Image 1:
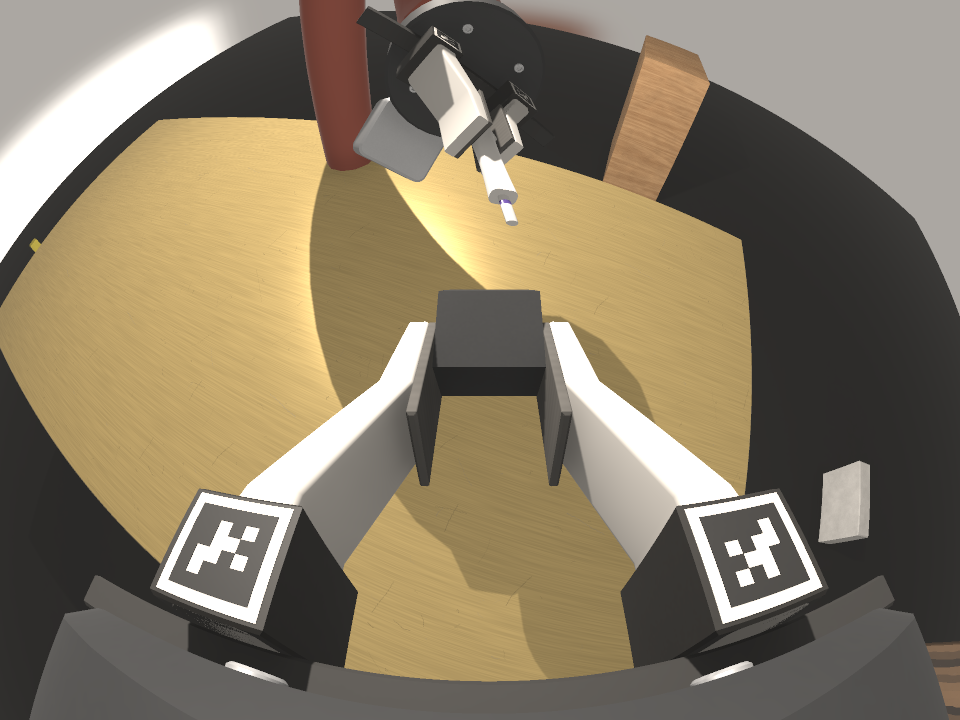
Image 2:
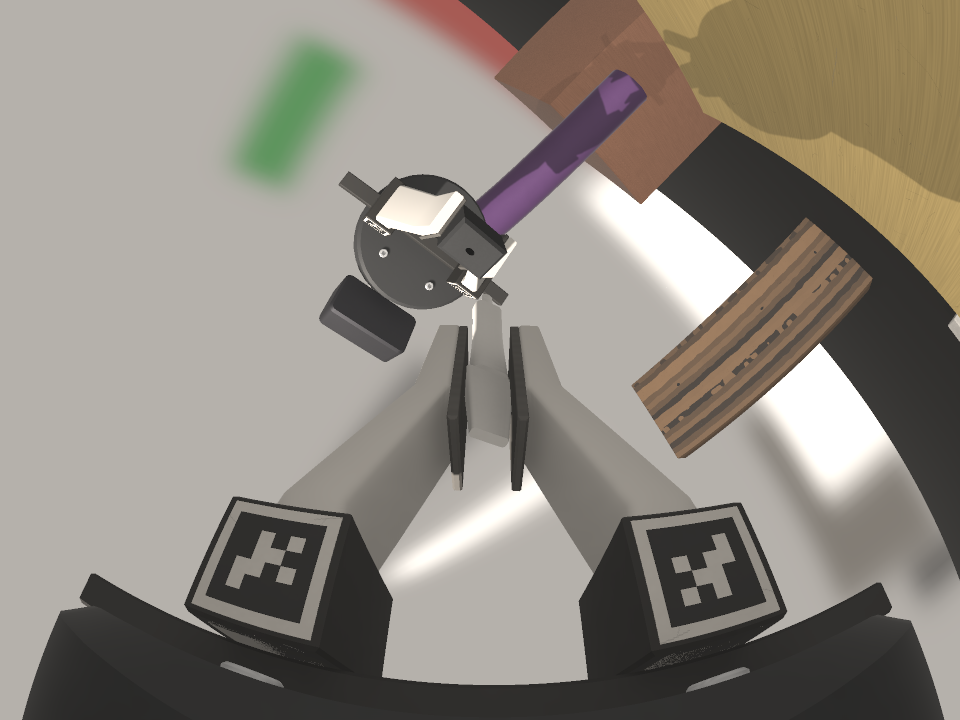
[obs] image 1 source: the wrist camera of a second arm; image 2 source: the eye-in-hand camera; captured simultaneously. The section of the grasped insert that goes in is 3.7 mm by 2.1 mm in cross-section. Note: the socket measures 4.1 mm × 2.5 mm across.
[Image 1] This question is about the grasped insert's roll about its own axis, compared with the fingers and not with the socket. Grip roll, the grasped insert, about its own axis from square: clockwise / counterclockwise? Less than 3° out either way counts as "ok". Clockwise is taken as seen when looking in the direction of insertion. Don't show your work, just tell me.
Clockwise
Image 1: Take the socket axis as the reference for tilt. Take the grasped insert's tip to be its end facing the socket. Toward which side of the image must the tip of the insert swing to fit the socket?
Left
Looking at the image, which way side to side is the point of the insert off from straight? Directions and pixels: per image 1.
Right
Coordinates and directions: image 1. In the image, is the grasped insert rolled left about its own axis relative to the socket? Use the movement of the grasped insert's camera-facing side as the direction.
No
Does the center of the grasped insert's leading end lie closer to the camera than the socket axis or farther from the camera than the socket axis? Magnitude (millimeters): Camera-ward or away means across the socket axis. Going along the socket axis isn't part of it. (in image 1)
1.0 mm closer
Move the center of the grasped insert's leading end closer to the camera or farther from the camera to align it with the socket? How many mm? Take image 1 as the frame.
1.0 mm farther
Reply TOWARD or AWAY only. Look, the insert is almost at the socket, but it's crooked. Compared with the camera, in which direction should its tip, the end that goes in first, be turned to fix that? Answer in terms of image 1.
AWAY
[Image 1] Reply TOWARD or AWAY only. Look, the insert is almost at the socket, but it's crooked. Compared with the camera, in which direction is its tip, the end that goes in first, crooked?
TOWARD
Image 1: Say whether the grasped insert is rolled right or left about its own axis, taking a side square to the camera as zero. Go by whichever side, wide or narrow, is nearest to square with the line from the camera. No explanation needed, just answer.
Right
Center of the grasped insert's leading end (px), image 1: [512, 223]
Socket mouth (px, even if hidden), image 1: [486, 303]
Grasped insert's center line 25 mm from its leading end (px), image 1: [495, 175]
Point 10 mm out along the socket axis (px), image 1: [487, 271]
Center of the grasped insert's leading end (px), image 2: [486, 297]
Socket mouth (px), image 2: [470, 251]
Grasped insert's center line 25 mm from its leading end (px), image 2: [487, 328]
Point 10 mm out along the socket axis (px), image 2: [471, 262]
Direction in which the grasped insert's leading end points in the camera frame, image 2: [-0.01, -0.48, 0.88]
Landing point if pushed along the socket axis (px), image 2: [480, 264]
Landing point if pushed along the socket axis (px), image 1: [516, 300]
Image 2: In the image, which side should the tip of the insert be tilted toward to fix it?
Left
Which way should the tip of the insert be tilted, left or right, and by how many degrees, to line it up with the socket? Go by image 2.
Left, 4 degrees
